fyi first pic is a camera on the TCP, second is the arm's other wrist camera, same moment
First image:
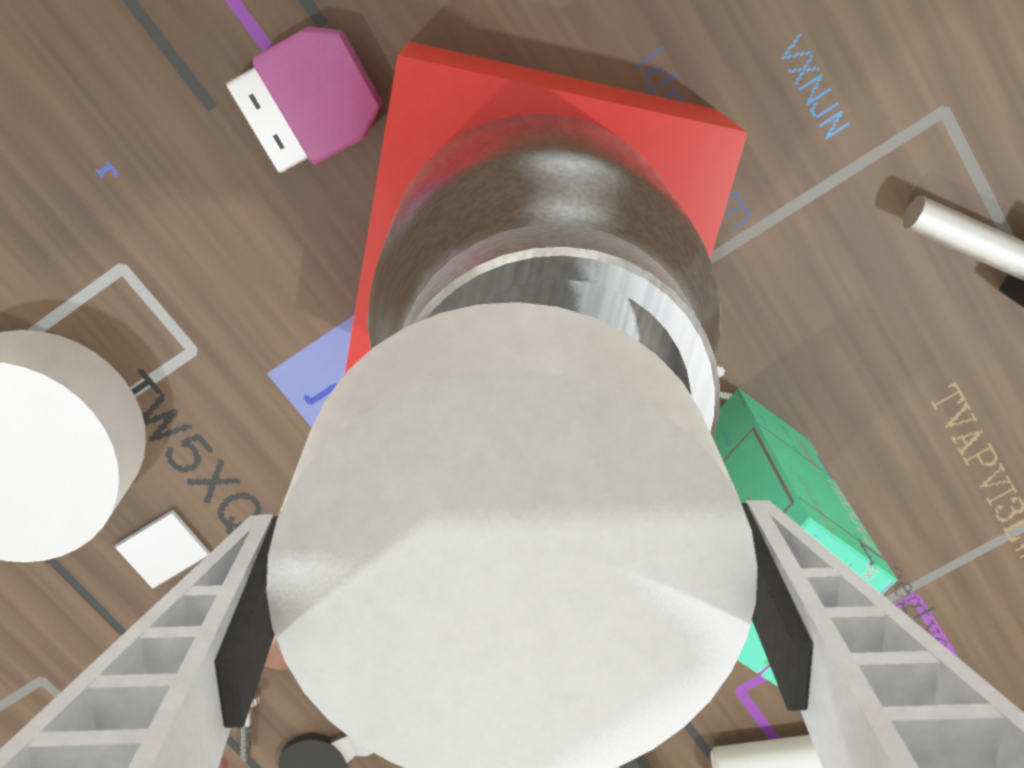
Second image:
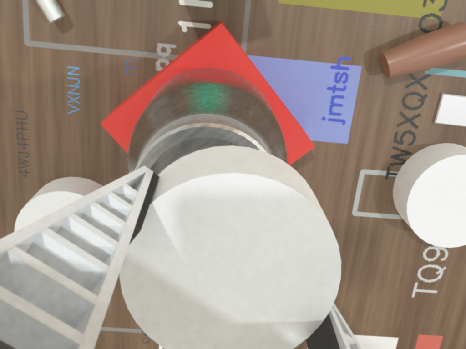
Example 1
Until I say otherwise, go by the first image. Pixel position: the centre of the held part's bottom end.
(509, 500)
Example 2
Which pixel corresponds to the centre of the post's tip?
(555, 410)
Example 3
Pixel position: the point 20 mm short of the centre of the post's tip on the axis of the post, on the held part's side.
(563, 476)
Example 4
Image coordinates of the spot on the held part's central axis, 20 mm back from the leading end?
(512, 592)
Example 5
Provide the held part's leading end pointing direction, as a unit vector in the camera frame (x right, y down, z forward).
[-0.02, -0.38, 0.92]
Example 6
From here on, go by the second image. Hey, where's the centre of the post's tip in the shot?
(206, 196)
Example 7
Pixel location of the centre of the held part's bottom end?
(228, 235)
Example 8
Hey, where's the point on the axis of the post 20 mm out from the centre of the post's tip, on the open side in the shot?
(204, 224)
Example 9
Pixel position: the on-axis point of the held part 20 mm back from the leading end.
(231, 275)
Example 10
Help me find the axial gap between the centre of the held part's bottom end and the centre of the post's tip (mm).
21.7 mm
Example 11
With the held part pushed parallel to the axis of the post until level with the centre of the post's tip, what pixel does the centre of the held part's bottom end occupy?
(227, 203)
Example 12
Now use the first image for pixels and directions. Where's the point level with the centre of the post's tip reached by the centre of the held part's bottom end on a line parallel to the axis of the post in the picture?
(507, 425)
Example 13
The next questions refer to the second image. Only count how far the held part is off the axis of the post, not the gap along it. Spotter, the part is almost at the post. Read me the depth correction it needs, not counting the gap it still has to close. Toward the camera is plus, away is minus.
+2.4 mm
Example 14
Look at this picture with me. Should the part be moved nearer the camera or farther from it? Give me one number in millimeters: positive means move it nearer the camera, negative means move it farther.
+2.4 mm
